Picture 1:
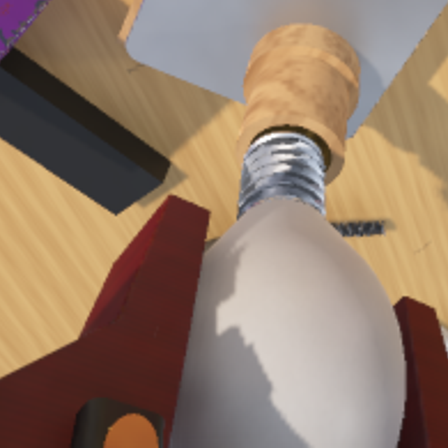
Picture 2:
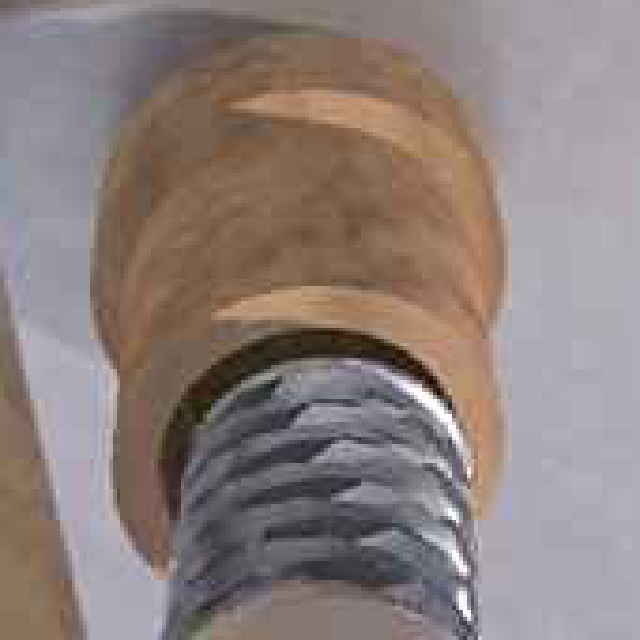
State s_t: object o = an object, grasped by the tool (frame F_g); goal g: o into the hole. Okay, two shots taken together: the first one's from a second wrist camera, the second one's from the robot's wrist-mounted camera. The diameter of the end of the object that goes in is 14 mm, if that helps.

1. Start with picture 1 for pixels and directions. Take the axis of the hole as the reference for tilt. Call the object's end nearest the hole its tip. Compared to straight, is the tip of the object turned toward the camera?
No
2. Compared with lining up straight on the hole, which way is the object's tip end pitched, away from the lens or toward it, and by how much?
Away from the lens, 5°
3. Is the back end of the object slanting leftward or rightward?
It slants rightward.
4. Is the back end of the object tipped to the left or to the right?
right
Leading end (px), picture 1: (283, 160)
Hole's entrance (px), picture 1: (290, 155)
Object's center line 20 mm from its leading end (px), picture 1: (279, 272)
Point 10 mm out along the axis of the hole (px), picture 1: (281, 207)
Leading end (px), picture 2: (327, 461)
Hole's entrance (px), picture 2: (310, 458)
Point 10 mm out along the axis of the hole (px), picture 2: (318, 611)
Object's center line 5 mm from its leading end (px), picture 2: (325, 546)
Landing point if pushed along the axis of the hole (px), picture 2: (326, 447)
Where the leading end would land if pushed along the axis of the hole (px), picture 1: (284, 155)
